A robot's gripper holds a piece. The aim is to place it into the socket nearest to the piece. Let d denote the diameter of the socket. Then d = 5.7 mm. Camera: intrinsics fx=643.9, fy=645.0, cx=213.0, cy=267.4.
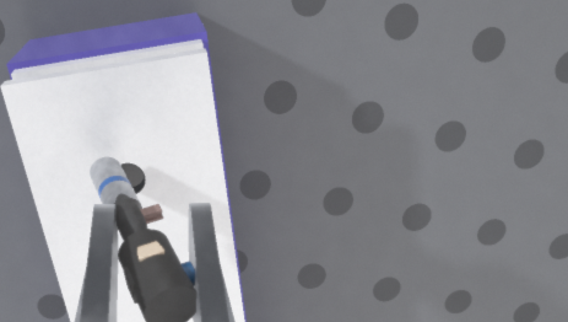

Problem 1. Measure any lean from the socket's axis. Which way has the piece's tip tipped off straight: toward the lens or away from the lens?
Toward the lens, by 11°.

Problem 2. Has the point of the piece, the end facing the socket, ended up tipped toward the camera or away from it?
Toward the camera

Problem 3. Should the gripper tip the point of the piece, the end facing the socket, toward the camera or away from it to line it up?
Away from it

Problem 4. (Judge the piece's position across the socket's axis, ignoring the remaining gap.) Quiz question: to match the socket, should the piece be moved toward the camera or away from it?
Away from it

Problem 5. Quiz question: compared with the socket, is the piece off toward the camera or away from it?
Toward it

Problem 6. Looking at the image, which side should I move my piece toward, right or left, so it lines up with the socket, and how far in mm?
Right, 4.0 mm

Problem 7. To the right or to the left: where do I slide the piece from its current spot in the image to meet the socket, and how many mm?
To the right, 4.0 mm

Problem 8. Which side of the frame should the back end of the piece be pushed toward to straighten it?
Left

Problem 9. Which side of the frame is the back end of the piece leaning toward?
Right

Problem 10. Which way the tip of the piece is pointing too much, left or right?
It points too much to the left.
